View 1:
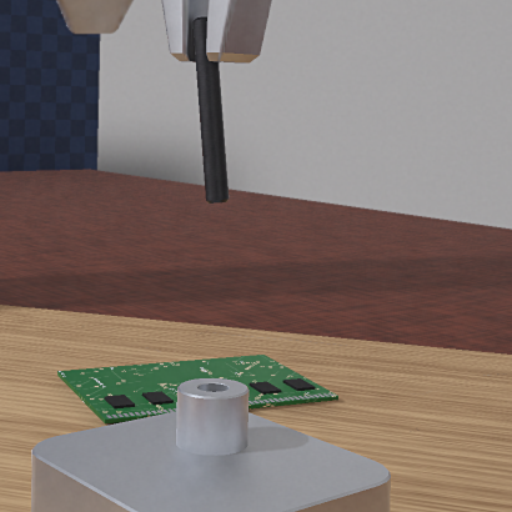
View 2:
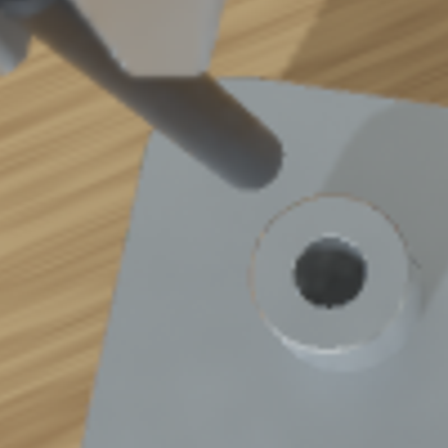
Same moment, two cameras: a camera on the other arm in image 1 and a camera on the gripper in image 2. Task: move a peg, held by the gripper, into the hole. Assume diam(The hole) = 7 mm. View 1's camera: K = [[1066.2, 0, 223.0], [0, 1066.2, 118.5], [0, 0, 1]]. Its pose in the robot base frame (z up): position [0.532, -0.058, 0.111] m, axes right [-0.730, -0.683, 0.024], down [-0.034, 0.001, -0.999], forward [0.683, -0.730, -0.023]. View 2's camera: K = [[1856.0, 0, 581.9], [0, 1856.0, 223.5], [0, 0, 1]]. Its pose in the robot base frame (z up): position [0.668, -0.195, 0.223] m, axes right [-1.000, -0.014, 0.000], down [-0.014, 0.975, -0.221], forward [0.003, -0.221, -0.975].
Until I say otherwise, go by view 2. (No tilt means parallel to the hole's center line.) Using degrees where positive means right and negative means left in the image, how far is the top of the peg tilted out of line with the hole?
-7.7°
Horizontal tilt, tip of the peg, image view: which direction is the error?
Right
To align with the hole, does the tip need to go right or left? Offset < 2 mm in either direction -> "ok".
ok
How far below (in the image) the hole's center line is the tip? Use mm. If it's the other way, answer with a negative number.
-0.5
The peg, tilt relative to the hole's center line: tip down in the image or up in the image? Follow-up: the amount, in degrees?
0.1° down
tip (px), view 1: (217, 202)
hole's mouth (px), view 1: (213, 387)
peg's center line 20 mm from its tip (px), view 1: (211, 113)
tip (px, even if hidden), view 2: (253, 160)
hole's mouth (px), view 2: (329, 272)
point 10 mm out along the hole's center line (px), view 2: (315, 251)
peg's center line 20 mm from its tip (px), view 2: (159, 82)
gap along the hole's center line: 41.0 mm
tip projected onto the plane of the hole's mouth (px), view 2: (325, 267)
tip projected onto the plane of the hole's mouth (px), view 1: (213, 386)
